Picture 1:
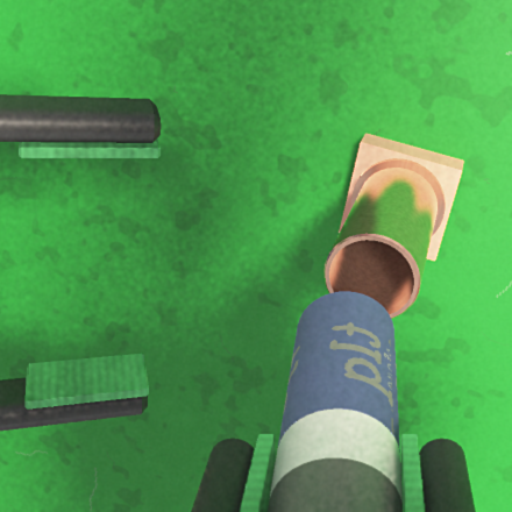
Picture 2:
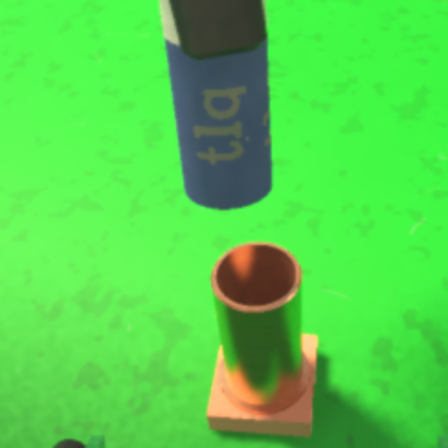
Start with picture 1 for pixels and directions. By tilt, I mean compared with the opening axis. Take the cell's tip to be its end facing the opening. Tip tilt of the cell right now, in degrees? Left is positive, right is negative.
+10°

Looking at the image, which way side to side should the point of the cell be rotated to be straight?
Right

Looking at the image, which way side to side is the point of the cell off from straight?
Left

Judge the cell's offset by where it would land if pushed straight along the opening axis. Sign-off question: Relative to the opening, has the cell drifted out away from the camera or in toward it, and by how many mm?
In toward the camera, 4 mm

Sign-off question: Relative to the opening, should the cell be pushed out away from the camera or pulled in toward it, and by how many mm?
Out away from the camera, 4 mm
